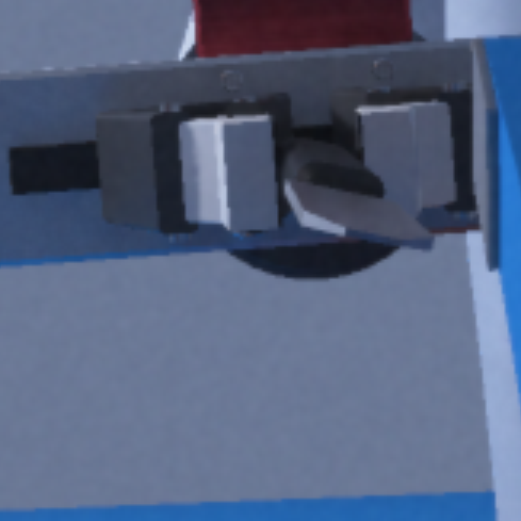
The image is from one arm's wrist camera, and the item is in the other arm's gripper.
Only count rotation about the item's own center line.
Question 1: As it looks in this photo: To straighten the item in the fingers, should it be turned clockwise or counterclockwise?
Counterclockwise
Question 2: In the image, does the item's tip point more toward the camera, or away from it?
Toward
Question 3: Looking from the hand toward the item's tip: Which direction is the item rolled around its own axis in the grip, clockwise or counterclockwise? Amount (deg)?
Counterclockwise, 16 degrees
